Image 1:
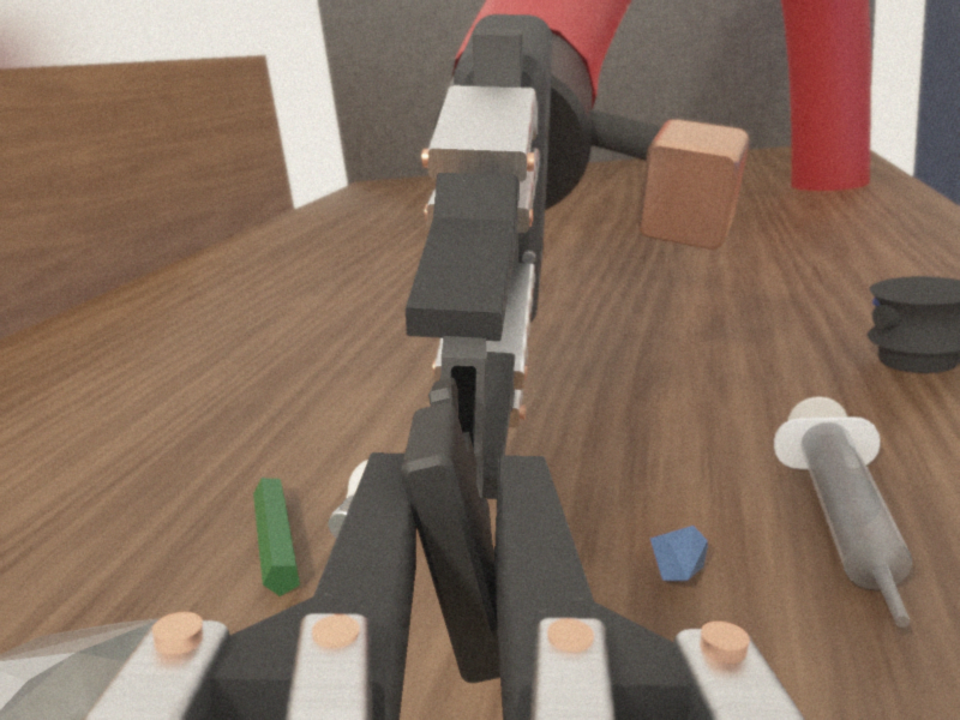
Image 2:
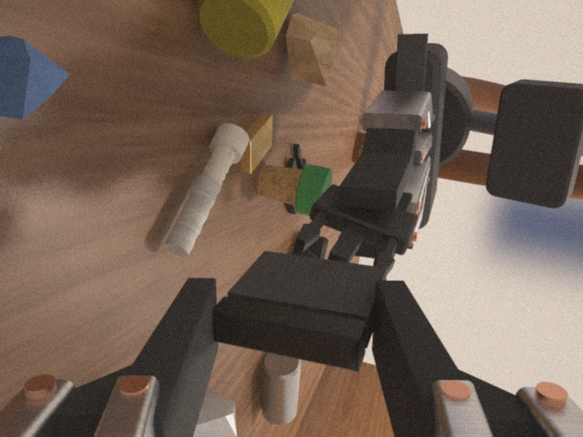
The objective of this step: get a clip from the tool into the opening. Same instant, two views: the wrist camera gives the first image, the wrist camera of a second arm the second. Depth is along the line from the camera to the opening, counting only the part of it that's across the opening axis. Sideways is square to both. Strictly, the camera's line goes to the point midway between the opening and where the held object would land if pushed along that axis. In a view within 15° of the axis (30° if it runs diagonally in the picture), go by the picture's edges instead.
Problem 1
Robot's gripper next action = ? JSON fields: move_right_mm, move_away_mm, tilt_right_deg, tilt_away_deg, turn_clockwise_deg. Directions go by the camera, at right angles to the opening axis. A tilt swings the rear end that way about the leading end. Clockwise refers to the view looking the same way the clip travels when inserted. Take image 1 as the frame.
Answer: {"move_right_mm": -0.1, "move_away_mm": 2.1, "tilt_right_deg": 1, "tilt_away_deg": 1, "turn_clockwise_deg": 16}
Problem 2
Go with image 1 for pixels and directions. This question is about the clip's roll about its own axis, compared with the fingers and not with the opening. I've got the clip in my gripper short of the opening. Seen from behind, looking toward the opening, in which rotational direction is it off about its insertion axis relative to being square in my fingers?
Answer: Counter-clockwise
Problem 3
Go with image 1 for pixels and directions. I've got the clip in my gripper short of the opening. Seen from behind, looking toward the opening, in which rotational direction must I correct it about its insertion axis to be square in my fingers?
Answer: Clockwise
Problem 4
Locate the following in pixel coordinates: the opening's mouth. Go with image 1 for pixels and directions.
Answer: (461,442)
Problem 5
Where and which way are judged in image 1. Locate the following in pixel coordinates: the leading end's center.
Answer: (462,448)
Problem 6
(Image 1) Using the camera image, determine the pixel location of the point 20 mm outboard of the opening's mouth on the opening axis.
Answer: (461,485)
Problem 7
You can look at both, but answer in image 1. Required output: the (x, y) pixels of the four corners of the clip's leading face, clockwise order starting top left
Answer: (432,382), (454,376), (490,511), (469,515)
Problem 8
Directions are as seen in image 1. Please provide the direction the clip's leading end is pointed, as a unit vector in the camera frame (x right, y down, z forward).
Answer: [0.00, -0.28, 0.96]
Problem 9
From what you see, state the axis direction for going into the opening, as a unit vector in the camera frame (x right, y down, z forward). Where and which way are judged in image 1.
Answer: [-0.01, -0.29, 0.96]
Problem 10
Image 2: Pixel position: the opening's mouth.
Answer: (323,272)
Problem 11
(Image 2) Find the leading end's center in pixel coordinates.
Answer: (337,260)
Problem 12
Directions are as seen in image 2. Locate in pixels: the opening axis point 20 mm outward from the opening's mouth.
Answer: (341,243)
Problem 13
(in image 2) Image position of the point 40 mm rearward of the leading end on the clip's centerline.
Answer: (367,213)
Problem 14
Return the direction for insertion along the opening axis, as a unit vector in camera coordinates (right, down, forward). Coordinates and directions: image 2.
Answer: [-0.34, 0.38, -0.86]
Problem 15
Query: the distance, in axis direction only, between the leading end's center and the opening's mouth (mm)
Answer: 7.8 mm
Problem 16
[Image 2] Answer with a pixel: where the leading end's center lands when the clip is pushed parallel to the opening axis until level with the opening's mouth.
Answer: (330,272)
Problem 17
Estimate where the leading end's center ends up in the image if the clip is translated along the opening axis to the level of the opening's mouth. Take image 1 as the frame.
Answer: (462,433)
